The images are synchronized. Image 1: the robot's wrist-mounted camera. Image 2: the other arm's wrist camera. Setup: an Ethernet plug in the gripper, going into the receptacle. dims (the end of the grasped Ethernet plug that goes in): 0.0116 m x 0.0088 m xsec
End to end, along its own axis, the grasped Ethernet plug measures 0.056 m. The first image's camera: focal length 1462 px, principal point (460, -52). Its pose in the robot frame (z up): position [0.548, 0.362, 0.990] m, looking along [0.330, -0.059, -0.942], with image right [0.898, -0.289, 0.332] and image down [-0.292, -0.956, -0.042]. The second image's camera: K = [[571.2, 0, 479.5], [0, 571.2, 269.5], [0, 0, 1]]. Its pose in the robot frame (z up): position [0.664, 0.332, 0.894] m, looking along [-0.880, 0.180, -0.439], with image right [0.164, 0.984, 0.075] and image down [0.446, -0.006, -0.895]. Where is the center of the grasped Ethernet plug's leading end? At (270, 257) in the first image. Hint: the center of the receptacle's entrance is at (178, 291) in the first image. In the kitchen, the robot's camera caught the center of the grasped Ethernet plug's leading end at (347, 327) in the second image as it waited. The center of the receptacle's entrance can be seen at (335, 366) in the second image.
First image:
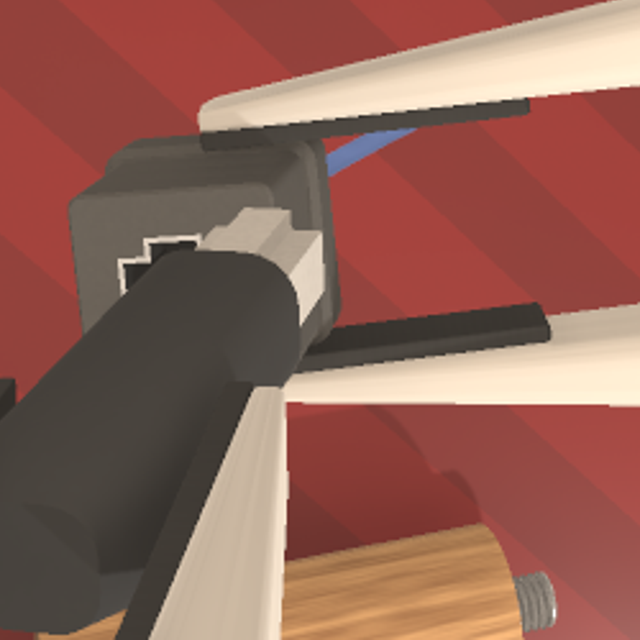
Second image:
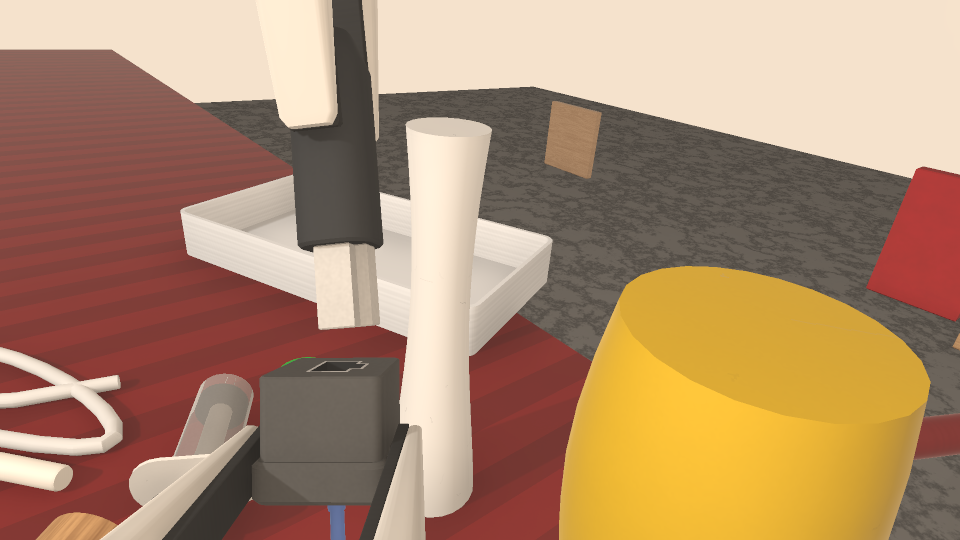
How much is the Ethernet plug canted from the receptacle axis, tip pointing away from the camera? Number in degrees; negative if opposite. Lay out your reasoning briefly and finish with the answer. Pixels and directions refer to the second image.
If it were straight, the Ethernet plug would be seen about 84° from end-on
It's seen about 91° from end-on
Its tail end leans 91 - 84 = 7° away from the camera, so its tip points toward the camera
Answer: -7
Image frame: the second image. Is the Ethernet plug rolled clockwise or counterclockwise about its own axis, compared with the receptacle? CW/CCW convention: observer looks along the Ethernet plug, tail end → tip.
clockwise
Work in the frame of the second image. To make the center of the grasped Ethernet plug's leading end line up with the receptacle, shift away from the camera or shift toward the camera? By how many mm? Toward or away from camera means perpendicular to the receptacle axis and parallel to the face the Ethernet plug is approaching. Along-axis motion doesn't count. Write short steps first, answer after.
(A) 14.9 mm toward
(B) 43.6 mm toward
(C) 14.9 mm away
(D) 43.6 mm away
The second image: tip at (347, 327), receptacle at (335, 366)
The first image: tip at (270, 257), receptacle at (178, 291)
Let g be the gap along the axis, d the offset away from the second image's camera, and s the offset to the right in the second image
s ≈ 2.3 mm
In the second image it looks 7.0 mm out along the axis: 0.99 g + 0.16 d = 7.0
In the first image it looks -8.9 mm out along the axis: 0.42 g + 0.8 d - 0.42 s = -8.9
Solving: g = 9.5 mm, d = -14.9 mm
Answer: C
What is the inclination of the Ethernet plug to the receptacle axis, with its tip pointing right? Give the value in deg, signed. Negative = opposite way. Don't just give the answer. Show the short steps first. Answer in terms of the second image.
Tip at (347, 327)
30 mm back along its center line: (336, 169)
If it were straight, that would be at (346, 166)
The difference has a component of 9.9 px left
At about 5.48 px/mm, that's 9.9 / 5.48 = 1.8 mm
Its tail end leans asin(1.8 / 30) = 3° that way, so its tip points right
Answer: +3
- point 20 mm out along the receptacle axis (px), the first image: (119, 355)
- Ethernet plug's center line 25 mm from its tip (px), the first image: (184, 365)
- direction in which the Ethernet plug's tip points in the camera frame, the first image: [0.18, -0.18, 0.97]
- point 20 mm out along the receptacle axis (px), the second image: (335, 271)
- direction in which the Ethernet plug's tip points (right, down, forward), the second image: [0.09, 0.99, -0.09]
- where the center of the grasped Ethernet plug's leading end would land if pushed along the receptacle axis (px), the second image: (348, 378)
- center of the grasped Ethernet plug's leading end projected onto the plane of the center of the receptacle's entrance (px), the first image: (290, 231)
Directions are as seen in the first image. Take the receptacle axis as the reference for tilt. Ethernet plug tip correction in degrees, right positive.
-5
